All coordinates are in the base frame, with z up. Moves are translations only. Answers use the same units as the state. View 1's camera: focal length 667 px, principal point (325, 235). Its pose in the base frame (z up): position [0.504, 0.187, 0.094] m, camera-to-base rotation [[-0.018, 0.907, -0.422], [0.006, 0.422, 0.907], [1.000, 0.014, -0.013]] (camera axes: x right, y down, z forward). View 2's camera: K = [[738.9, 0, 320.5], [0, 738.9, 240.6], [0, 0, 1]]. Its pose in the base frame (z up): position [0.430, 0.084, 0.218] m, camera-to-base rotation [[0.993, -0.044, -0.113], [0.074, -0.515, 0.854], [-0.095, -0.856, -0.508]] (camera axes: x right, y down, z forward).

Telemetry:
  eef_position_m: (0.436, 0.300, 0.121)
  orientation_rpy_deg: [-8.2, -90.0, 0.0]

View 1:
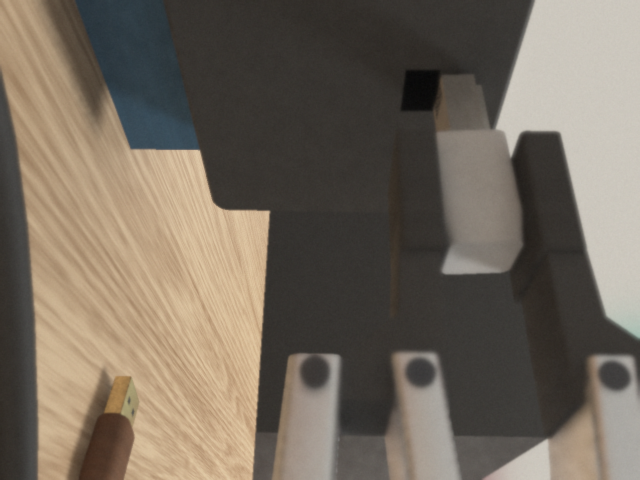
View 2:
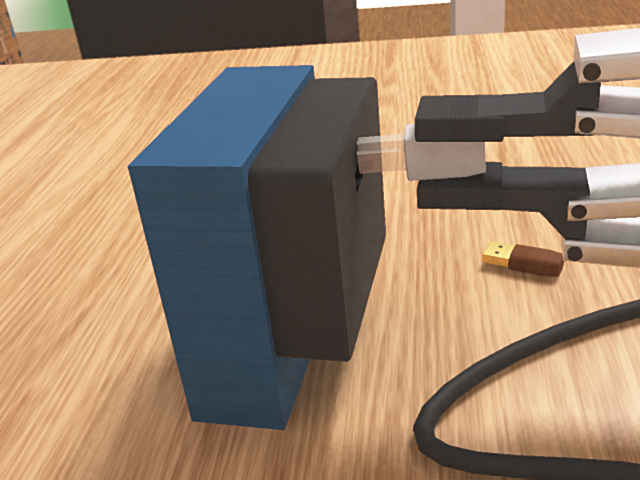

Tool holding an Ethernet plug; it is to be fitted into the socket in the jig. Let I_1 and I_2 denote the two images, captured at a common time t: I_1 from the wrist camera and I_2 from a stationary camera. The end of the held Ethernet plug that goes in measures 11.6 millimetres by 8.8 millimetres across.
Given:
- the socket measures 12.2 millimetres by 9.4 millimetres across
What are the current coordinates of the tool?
(0.436, 0.300, 0.121)
